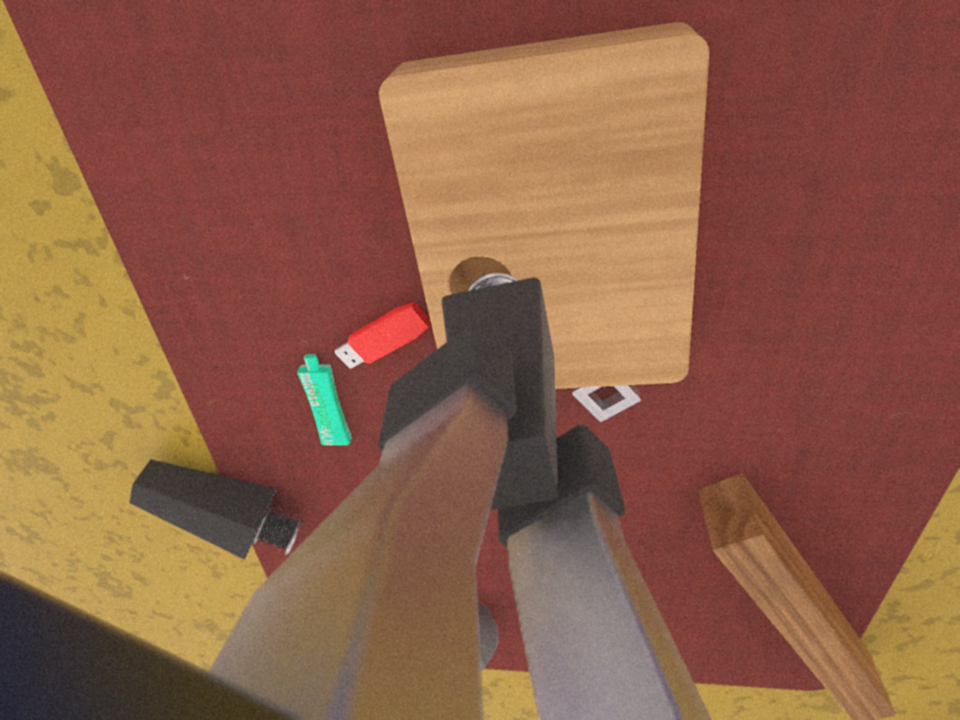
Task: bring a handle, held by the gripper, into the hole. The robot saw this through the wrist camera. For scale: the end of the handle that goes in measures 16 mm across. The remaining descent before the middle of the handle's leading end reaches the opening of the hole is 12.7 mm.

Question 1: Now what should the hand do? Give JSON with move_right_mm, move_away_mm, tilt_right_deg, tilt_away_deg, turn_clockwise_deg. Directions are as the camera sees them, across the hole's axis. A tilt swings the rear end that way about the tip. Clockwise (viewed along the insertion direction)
{"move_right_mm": -4.5, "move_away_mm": 4.1, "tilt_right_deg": -5, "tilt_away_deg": 7, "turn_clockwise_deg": 0}
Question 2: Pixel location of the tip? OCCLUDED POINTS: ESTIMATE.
(497, 301)
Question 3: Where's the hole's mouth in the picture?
(481, 286)
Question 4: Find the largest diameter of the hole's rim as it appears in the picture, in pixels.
66 px
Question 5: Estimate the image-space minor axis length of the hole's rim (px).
57 px
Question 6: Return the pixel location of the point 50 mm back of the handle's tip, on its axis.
(507, 430)
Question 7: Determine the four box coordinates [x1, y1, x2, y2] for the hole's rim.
[449, 257, 514, 314]
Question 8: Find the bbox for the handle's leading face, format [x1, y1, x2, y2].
[467, 274, 527, 328]
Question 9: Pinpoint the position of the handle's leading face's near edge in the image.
(501, 274)
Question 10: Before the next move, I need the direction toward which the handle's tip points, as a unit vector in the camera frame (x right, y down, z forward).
[-0.01, -0.52, 0.86]
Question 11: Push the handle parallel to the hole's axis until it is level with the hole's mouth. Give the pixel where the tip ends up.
(501, 276)
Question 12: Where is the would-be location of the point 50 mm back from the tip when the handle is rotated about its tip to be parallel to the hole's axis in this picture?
(475, 451)
